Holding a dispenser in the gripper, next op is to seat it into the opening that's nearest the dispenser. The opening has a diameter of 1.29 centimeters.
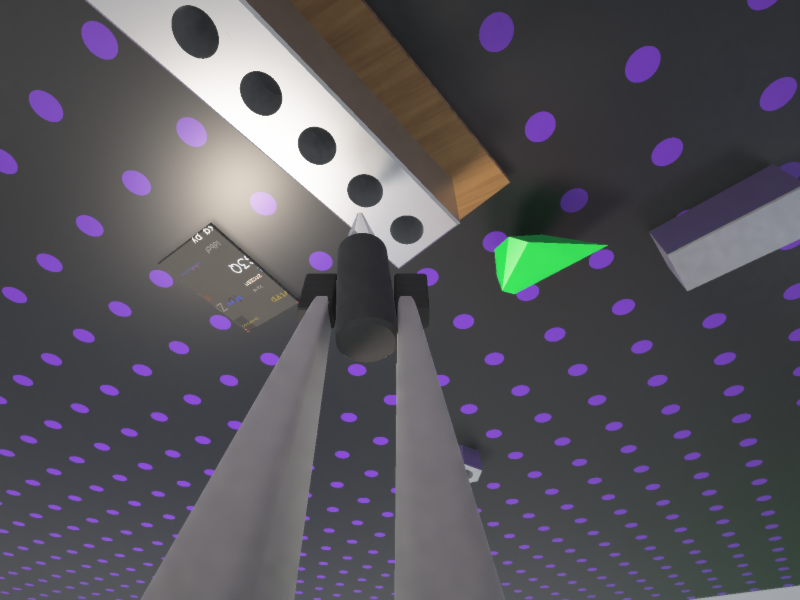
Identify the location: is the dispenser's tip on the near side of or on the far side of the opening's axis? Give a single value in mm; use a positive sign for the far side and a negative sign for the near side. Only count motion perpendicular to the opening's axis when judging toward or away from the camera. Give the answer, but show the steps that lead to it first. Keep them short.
Tip at (360, 215), opening at (365, 191)
Gap along the axis ≈ 12.1 mm
Pushed straight in, it lands at (362, 198)
Its miss has a component of 7.6 px to the far side
Scale that way ≈ 2.53 px/mm
Offset = 7.6 / 2.53 = 3.0 mm
Answer: 3.0
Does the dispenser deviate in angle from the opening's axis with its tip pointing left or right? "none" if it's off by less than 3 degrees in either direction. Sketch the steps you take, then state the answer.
Tip at (360, 215)
50 mm back along its center line: (366, 313)
If it were straight, that would be at (342, 317)
The difference has a component of 22.7 px right
At about 4.05 px/mm, that's 22.7 / 4.05 = 5.6 mm
Its tail end leans asin(5.6 / 50) = 6° that way, so its tip points left
Answer: left
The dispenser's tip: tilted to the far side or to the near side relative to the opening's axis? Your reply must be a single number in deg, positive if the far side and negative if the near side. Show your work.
If it were straight, the dispenser would be seen about 31° from end-on
It's seen about 29° from end-on
Its tail end leans 31 - 29 = 2° to the near side, so its tip points to the far side
Answer: 2
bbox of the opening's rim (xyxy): [347, 174, 382, 207]
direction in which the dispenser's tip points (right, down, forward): [-0.10, -0.64, 0.76]
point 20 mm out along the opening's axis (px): (360, 220)
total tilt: 7 degrees
